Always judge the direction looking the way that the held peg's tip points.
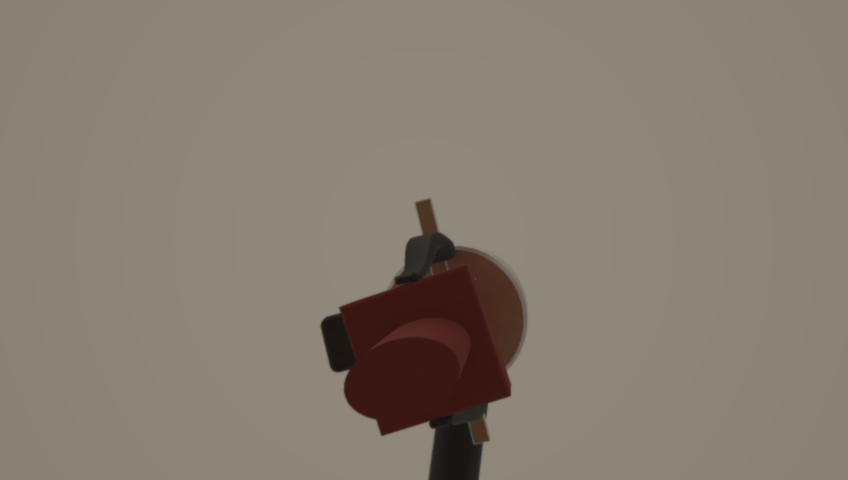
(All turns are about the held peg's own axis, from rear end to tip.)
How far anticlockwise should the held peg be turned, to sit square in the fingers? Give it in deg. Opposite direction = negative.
4.8
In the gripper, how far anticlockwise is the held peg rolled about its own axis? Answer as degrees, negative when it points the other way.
-4.8
